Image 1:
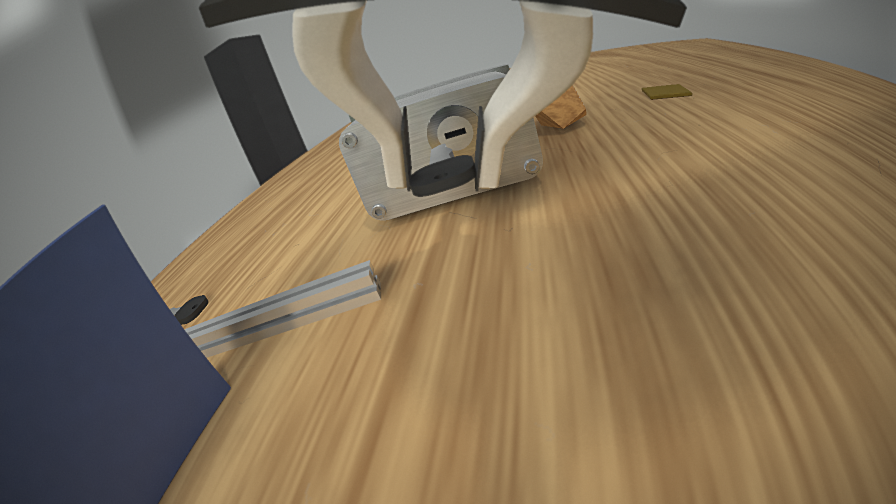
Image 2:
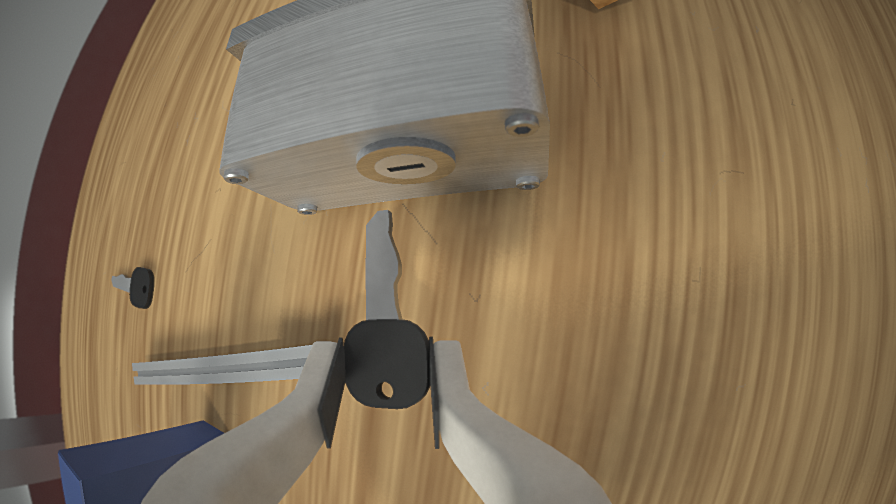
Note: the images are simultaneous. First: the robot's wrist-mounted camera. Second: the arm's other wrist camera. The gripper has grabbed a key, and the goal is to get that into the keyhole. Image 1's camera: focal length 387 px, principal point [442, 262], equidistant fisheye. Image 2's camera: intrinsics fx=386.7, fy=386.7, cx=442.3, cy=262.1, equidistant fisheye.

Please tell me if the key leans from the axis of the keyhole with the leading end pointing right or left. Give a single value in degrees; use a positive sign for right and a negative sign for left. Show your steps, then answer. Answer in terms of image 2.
Leading end at [384, 211]
30 mm back along its center line: [385, 345]
If it were straight, that would be at [386, 345]
The difference has a component of 1.1 px left
At about 4.56 px/mm, that's 1.1 / 4.56 = 0.2 mm
Its tail end leans asin(0.2 / 30) = 0° that way
Answer: 0
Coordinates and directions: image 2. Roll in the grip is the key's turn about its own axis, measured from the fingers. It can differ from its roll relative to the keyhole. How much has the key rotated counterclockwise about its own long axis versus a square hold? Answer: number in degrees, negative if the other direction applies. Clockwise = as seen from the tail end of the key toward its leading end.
19
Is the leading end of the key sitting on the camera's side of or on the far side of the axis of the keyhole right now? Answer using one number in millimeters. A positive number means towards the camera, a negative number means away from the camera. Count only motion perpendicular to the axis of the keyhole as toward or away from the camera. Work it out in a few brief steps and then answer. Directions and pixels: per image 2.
Image 2: leading end at [384, 211], keyhole at [405, 167]
Image 1: leading end at [442, 147], keyhole at [455, 133]
Let g be the gap along the axis, d the offset away from image 2's camera, and s the offset to the right in image 2
s ≈ -4.8 mm
In image 2 it looks 10.0 mm out along the axis: 0.92 g + 0.38 d + 0.01 s = 10.0
In image 1 it looks 4.3 mm out along the axis: 0.21 g + 0.95 d + 0.23 s = 4.3
Solving: g = 9.4 mm, d = 3.6 mm
Answer: -3.6
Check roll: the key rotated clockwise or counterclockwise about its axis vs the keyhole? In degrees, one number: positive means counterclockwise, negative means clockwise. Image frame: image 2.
1
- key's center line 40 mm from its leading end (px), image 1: [442, 181]
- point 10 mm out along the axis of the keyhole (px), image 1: [456, 138]
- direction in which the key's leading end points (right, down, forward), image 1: [0.00, -0.51, 0.86]
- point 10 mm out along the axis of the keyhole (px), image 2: [406, 209]
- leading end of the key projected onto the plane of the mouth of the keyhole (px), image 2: [385, 173]
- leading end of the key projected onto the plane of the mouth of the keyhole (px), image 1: [442, 141]
